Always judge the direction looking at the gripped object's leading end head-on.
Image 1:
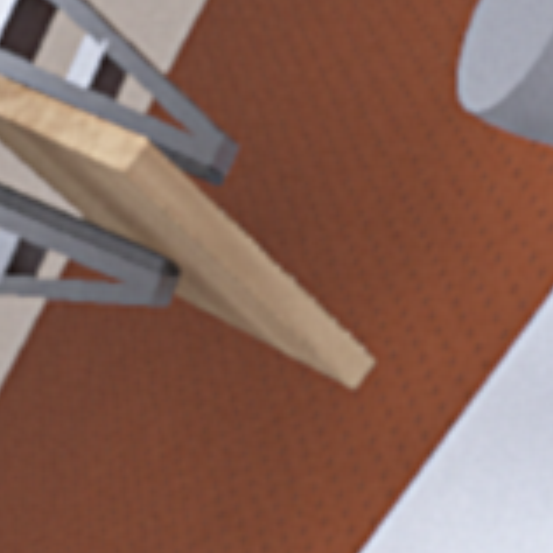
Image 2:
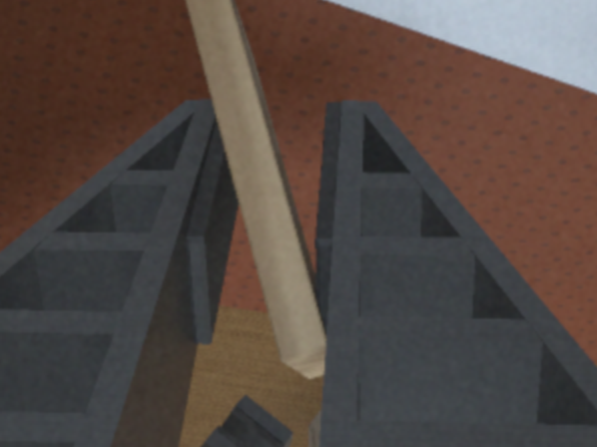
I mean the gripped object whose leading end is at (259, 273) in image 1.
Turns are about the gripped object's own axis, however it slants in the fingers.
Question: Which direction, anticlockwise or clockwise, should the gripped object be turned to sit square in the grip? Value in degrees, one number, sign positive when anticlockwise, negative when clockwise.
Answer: 18
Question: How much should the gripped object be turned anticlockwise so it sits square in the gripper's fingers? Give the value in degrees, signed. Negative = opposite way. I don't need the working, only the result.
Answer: 18
